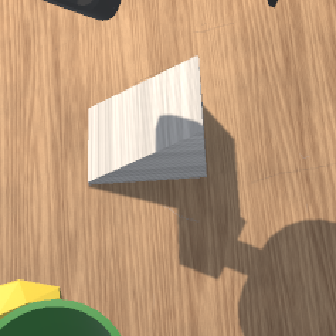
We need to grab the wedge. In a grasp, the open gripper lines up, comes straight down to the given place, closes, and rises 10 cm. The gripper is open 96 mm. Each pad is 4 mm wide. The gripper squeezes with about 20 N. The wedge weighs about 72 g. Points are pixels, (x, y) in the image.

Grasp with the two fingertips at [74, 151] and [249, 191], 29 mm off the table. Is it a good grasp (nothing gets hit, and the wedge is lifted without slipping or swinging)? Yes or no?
No
